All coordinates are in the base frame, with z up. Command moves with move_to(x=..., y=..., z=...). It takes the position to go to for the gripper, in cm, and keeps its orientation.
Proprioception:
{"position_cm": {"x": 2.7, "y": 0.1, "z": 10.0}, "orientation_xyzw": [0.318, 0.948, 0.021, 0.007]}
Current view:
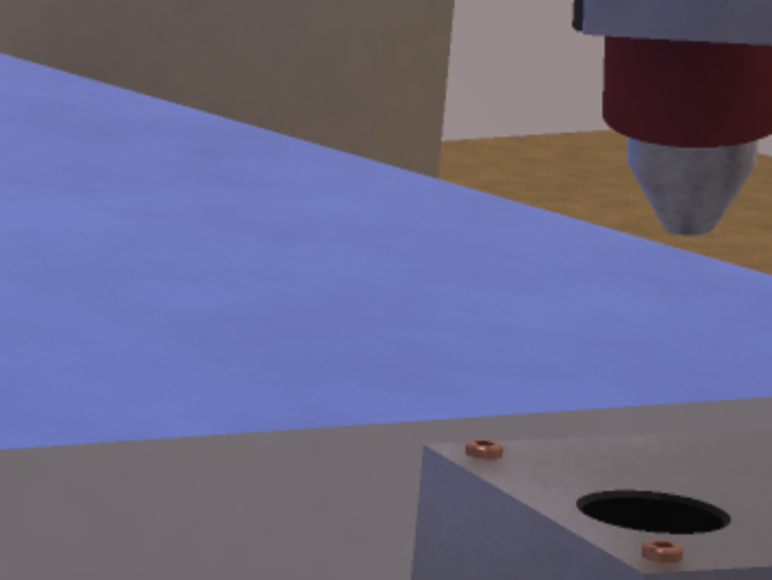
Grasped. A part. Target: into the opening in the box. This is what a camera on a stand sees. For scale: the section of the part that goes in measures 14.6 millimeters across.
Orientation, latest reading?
[0.318, 0.948, 0.021, 0.007]
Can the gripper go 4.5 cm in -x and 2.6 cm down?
move_to(x=-1.8, y=0.1, z=7.4)
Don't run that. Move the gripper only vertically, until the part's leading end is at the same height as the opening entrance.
move_to(x=2.7, y=0.1, z=6.6)
